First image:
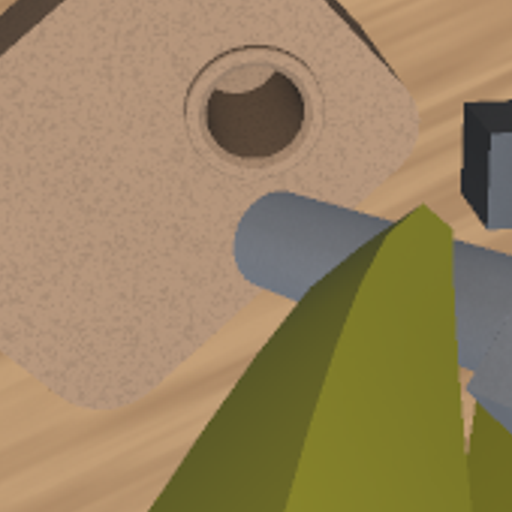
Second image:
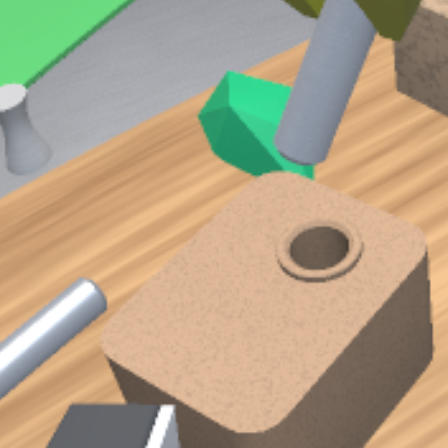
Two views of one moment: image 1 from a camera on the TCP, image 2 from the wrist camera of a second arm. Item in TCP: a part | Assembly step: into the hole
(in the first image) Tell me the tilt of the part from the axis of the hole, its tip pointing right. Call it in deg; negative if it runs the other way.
-29
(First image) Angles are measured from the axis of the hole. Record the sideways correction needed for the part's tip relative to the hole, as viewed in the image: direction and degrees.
Right, 29°
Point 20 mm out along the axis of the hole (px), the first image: [268, 154]
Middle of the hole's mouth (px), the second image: [318, 244]
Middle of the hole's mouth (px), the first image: [256, 115]
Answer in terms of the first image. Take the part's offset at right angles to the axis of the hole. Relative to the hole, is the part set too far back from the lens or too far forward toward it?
Too far back from the lens, 5 mm.
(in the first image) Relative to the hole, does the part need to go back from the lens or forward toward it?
Forward toward the lens, 5 mm.
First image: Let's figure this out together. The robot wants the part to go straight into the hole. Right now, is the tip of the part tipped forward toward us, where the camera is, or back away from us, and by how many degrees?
Back away from us, 2 degrees.
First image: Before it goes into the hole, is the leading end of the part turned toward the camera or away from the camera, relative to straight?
away
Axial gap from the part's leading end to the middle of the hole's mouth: 39 mm
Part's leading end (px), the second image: [297, 154]
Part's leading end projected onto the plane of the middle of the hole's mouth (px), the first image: [244, 146]
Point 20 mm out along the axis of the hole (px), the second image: [310, 193]
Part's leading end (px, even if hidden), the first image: [268, 236]
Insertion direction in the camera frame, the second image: [0.05, 0.62, 0.78]
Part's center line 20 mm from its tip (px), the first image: [351, 265]
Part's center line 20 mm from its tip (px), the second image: [323, 86]
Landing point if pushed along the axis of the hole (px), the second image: [315, 260]
